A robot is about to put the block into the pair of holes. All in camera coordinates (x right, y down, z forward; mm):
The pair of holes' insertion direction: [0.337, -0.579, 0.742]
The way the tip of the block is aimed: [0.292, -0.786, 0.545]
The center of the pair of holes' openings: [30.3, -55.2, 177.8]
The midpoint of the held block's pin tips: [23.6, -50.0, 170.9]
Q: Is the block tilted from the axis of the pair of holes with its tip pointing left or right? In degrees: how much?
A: 2° left
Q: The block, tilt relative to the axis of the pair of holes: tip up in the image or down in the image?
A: Up
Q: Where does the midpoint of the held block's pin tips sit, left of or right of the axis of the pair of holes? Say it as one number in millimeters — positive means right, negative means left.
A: -3.4
